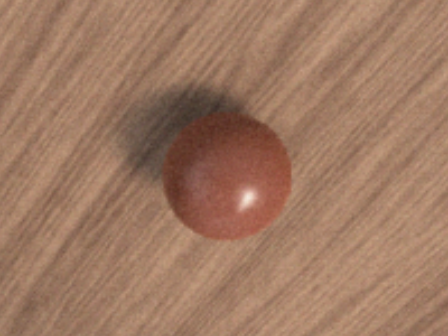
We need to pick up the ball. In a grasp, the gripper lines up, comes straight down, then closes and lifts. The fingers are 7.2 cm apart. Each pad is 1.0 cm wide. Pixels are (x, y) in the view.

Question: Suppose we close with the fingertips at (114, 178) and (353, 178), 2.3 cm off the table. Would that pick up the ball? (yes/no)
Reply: yes
